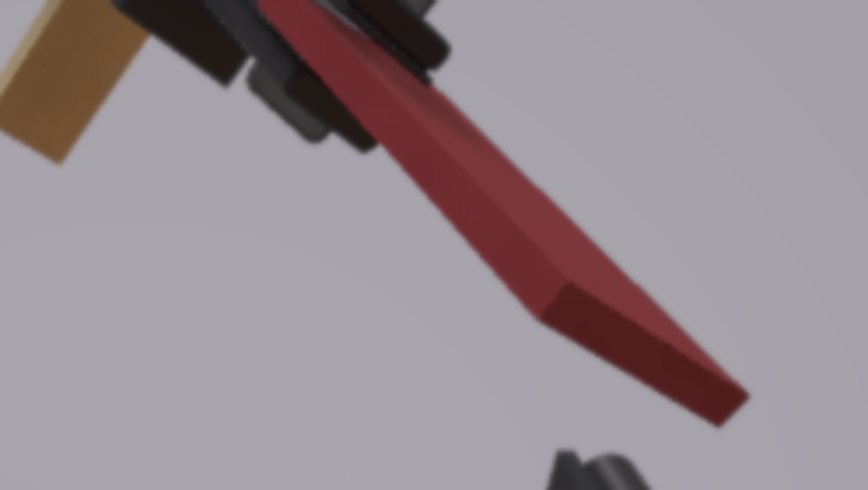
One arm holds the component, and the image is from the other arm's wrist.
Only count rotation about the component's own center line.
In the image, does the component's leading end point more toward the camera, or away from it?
Toward

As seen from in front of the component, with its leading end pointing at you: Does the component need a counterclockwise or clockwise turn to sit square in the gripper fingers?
Clockwise

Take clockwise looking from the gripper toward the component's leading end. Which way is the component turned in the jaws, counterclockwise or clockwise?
Clockwise

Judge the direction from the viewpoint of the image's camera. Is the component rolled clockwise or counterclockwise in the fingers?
Counterclockwise

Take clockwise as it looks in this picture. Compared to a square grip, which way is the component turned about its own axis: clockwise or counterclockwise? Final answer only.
Counterclockwise
